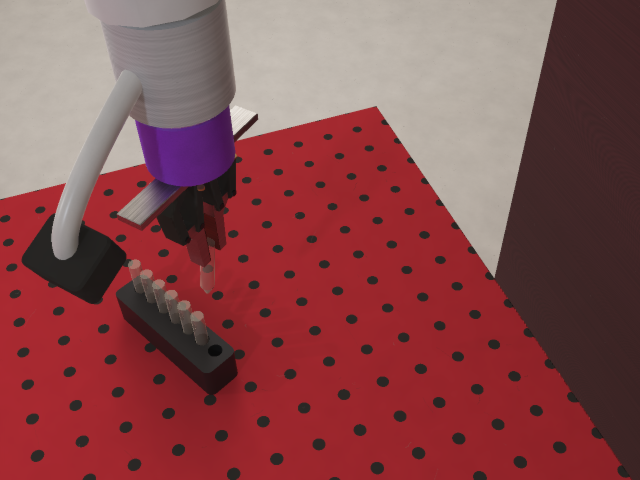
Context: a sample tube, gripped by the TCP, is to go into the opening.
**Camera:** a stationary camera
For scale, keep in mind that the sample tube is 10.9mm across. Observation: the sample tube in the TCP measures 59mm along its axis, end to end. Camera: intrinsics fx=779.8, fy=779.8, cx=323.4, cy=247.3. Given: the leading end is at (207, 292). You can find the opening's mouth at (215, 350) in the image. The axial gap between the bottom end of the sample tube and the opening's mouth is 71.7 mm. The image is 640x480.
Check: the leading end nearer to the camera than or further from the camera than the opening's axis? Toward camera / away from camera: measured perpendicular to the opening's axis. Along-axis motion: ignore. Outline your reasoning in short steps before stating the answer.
Leading end at (207, 292), opening at (215, 350)
Gap along the axis ≈ 71.7 mm
Pushed straight in, it lands at (218, 345)
Its miss has a component of 3.9 px further from the camera
Scale that way ≈ 0.97 px/mm
Offset = 3.9 / 0.97 = 4.0 mm
So: Further
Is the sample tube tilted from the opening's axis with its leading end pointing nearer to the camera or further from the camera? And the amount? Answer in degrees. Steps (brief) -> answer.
If it were straight, the sample tube would be seen about 40° from end-on
It's seen about 36° from end-on
Its back end leans 40 - 36 = 4° nearer to the camera, so its leading end points further from the camera
So: 4° further
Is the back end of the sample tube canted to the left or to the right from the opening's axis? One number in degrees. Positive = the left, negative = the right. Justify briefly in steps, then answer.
Leading end at (207, 292)
30 mm back along its center line: (207, 268)
If it were straight, that would be at (202, 266)
The difference has a component of 4.6 px to the right
At about 1.36 px/mm, that's 4.6 / 1.36 = 3.4 mm
Its back end leans asin(3.4 / 30) = 7° that way, so its leading end points to the left
So: -7
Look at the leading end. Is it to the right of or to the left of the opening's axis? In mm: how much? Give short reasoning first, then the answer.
Leading end at (207, 292), opening at (215, 350)
Gap along the axis ≈ 71.7 mm
Pushed straight in, it lands at (218, 345)
Its miss has a component of 4.1 px to the right
Scale that way ≈ 1.2 px/mm
Offset = 4.1 / 1.2 = 3.4 mm
So: 3.4 mm right
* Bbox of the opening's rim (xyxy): [207, 344, 222, 356]
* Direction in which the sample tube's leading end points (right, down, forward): [-0.11, 0.64, 0.76]
